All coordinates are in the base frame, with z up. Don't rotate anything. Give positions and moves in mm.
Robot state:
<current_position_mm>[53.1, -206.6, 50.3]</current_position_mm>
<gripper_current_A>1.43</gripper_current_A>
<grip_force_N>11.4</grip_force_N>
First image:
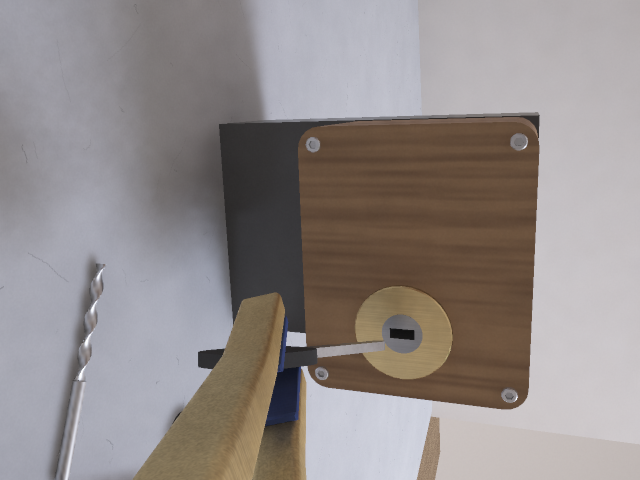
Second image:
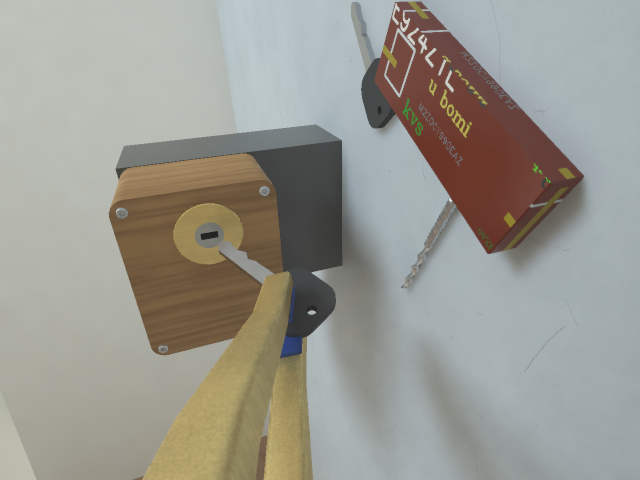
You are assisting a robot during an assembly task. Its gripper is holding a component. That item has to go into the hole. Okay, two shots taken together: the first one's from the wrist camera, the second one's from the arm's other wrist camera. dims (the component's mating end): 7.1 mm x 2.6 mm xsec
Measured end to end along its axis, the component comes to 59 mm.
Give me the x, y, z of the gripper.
[53.1, -206.6, 50.3]
